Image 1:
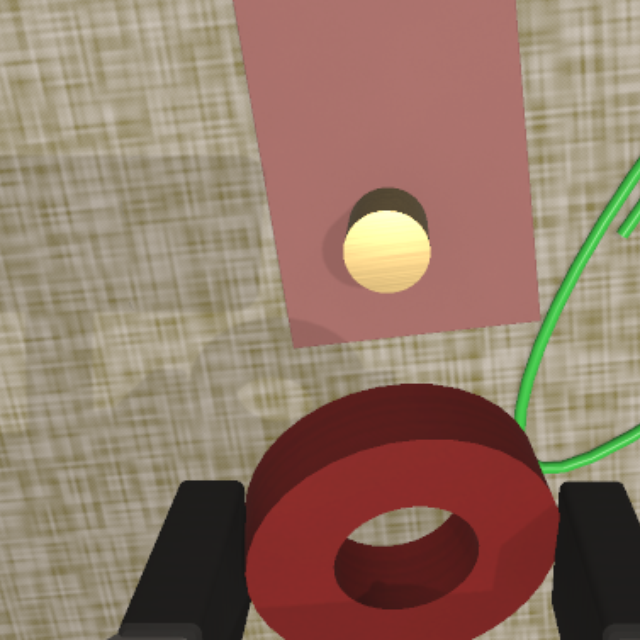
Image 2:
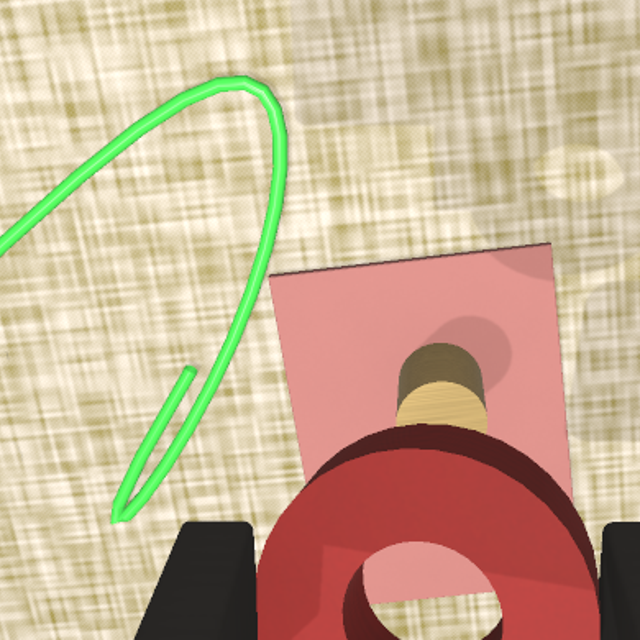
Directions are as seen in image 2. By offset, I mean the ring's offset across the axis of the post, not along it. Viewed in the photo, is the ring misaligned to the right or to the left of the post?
Left
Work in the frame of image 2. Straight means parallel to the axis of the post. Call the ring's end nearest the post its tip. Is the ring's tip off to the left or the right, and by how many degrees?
The right, 9°
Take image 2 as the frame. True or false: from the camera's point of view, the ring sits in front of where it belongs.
True
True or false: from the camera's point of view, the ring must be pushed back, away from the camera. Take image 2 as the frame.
True
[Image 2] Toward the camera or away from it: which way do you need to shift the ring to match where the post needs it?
Away
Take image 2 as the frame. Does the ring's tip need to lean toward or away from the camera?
It needs to lean toward the camera.
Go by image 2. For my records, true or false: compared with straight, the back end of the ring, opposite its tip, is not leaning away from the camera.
True
